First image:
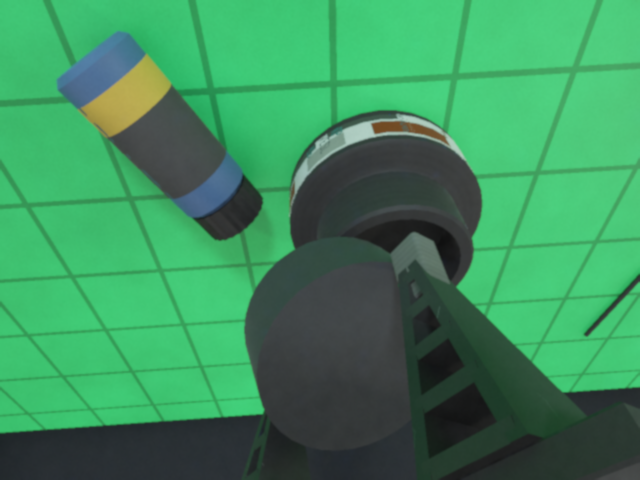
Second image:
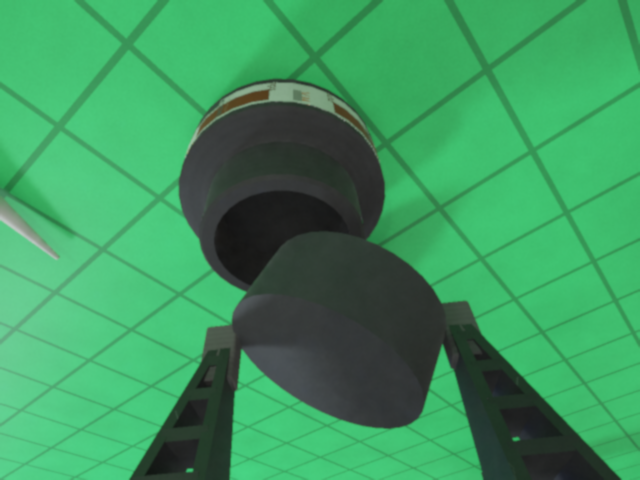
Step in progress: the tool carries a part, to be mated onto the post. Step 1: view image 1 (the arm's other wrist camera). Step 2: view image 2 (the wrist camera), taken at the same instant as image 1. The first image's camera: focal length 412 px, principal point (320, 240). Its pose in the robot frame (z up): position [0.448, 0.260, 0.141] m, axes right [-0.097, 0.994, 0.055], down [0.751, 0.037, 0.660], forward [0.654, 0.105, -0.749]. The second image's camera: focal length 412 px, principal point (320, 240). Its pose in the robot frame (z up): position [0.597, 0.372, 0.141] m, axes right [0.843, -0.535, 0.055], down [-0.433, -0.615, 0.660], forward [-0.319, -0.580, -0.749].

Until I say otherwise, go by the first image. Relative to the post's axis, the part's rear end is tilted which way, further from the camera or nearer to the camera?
Nearer

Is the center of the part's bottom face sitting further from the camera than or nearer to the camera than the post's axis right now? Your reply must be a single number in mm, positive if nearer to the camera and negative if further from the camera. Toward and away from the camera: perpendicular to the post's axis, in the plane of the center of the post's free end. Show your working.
The first image: leading end at (332, 321), post at (397, 268)
The second image: leading end at (353, 302), post at (283, 246)
Let g be the gap along the axis, d the offset away from the first image's camera, and s the offset to the right in the first image
s ≈ -24.3 mm
In the first image it looks 11.3 mm out along the axis: 0.73 g + 0.68 d + 0.08 s = 11.3
In the second image it looks 17.2 mm out along the axis: 0.67 g - 0.59 d - 0.45 s = 17.2
Solving: g = 13.6 mm, d = 4.9 mm
Final answer: -4.9

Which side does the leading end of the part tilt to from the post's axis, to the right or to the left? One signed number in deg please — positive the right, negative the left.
-19
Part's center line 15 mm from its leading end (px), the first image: (348, 344)
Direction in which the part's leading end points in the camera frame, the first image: [-0.30, -0.27, 0.92]
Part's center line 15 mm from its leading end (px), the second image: (334, 340)
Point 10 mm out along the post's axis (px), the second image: (282, 269)
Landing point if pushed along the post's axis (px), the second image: (348, 271)
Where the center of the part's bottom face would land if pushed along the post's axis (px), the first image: (329, 289)

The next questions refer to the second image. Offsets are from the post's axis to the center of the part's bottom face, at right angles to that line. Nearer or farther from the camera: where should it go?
nearer

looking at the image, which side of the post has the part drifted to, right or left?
right

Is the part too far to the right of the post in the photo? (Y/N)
Y
